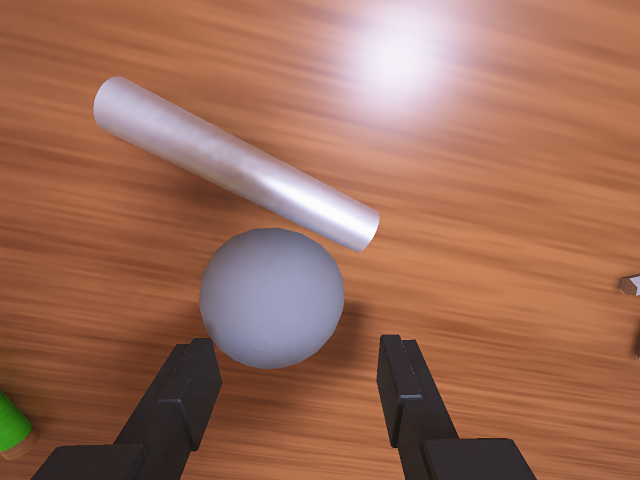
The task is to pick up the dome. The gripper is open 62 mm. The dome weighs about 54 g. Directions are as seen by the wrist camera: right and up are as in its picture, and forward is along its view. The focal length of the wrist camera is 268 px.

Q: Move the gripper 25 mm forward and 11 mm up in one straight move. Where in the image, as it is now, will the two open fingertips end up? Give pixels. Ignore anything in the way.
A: (237, 314) and (366, 312)

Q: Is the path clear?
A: No.

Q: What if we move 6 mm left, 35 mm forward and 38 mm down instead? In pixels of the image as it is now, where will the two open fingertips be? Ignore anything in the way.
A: (231, 405) and (351, 402)

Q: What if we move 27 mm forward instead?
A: (239, 335) and (365, 332)

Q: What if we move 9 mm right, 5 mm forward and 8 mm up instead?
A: (245, 337) and (398, 334)

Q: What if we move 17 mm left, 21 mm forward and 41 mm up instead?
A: (199, 252) and (332, 249)

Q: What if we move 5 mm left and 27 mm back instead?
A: (166, 403) and (381, 399)

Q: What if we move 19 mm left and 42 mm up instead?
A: (168, 252) and (328, 249)
